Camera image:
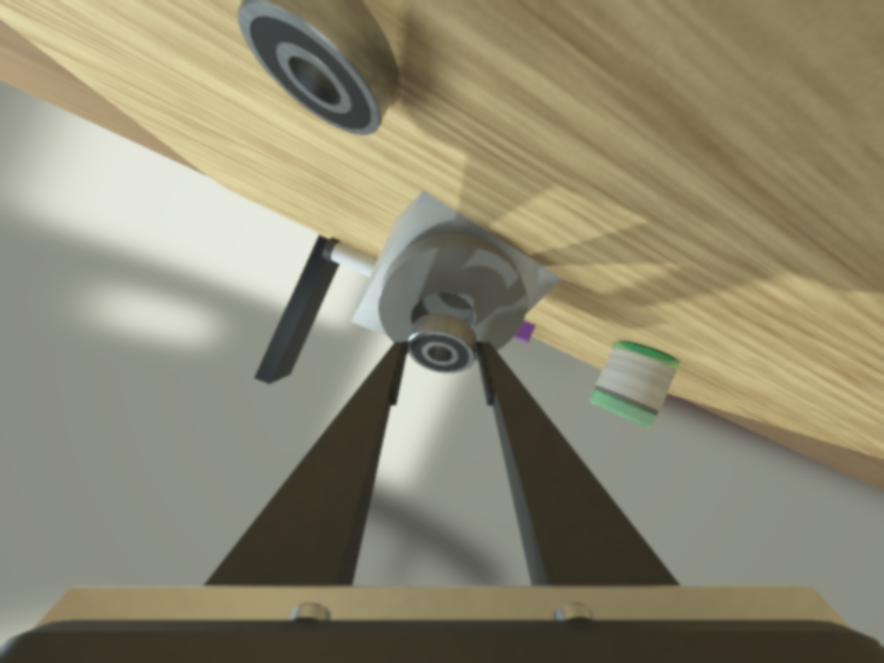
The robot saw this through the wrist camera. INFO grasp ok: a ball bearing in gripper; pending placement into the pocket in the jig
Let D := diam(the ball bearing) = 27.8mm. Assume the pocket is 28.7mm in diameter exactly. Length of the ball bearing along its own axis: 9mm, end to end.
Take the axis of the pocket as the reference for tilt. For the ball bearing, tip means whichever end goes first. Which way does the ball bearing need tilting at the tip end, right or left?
Left
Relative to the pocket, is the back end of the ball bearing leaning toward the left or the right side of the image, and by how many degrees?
Toward the left side, 12 degrees
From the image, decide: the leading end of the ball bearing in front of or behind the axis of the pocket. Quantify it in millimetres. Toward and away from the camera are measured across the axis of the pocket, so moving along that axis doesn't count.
in front, 0.3 mm
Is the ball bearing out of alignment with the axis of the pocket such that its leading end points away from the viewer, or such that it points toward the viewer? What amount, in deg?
toward, 6°
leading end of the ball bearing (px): [443, 337]
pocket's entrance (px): [443, 319]
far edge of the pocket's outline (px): [443, 342]
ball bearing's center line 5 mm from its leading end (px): [441, 346]
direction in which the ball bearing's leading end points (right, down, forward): [0.18, -0.74, 0.65]
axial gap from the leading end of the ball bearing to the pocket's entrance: 12.3 mm
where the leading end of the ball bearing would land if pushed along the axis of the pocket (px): [443, 318]
